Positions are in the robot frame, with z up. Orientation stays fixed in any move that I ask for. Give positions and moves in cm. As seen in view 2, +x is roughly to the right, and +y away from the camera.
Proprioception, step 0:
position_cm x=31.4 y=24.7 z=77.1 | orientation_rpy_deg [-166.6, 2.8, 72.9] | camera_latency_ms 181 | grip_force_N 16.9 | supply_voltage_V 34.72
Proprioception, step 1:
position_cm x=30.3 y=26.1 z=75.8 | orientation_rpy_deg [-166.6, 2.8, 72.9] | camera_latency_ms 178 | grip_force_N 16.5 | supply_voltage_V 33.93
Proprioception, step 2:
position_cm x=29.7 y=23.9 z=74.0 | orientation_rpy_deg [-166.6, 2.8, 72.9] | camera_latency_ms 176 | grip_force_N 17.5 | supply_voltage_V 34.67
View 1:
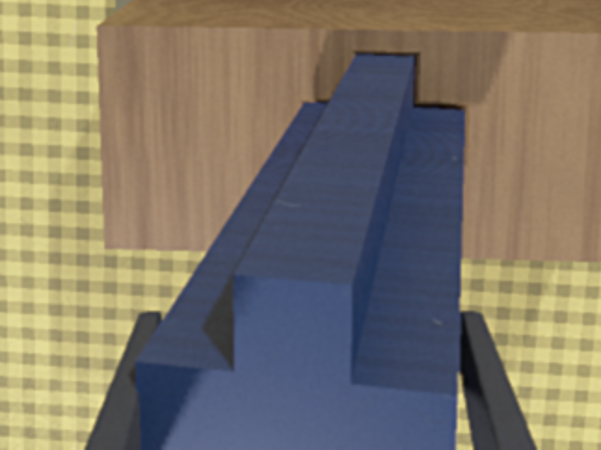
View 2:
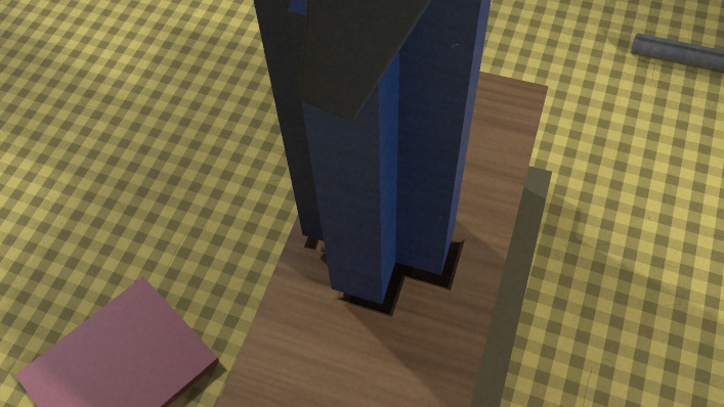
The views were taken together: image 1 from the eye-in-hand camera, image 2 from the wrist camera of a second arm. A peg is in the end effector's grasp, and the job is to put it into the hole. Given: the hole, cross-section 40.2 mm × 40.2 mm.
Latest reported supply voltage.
34.67 V
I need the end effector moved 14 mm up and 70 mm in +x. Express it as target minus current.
x=7.0 y=0.0 z=1.4
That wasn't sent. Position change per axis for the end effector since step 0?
x=-1.7 y=-0.8 z=-3.1
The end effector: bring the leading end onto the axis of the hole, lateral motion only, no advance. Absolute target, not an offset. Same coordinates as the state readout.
x=29.9 y=23.9 z=74.0
